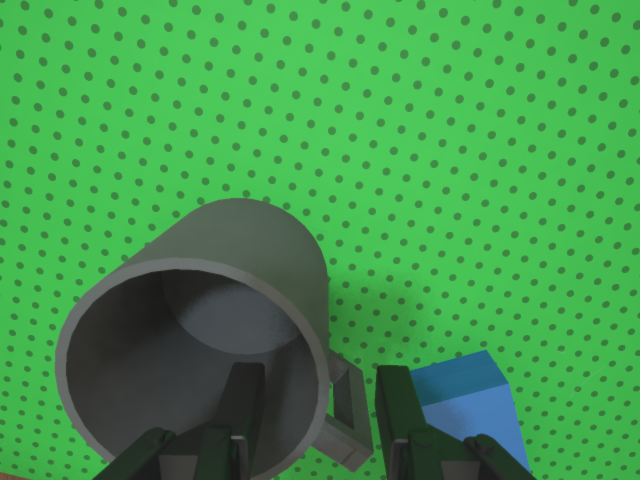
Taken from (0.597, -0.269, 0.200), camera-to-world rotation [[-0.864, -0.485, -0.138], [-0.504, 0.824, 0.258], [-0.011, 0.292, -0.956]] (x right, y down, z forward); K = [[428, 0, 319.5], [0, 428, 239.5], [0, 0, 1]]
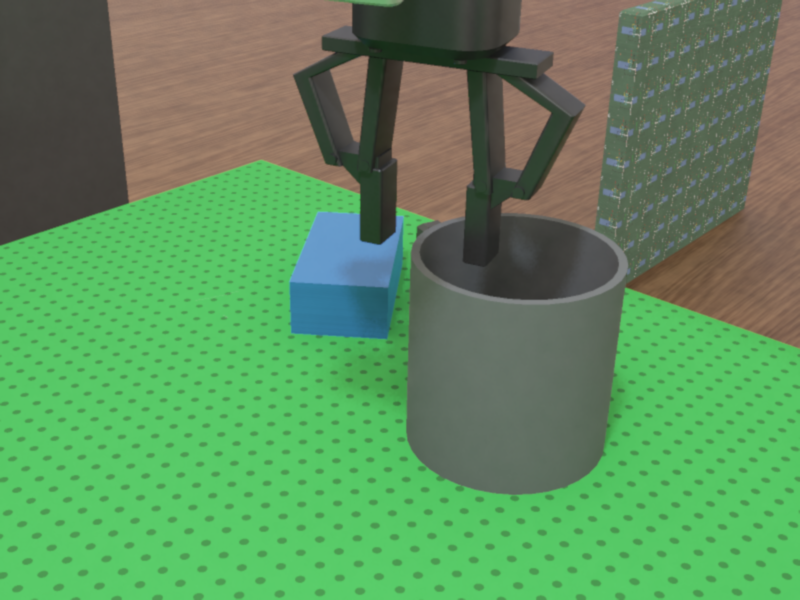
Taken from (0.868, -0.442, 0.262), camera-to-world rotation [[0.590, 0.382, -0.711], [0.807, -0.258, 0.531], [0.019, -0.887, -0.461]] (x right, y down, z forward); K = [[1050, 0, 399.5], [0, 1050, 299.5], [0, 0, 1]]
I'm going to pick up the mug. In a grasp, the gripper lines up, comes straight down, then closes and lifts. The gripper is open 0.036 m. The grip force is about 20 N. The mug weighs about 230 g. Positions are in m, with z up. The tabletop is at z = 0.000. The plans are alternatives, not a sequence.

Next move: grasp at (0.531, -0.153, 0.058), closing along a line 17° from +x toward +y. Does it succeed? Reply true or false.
false

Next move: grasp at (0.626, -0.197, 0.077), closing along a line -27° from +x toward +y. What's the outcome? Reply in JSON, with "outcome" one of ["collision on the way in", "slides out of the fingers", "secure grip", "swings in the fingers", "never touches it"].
{"outcome": "secure grip"}

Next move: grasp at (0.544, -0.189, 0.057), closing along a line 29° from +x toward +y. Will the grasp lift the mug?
Yes.

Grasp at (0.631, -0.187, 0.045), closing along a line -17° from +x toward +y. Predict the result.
It's held firmly, and lifts cleanly.

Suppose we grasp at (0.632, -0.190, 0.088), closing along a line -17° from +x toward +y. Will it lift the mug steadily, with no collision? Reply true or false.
false

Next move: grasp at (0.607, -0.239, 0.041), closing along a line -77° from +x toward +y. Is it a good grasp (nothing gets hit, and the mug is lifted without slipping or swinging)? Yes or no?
No
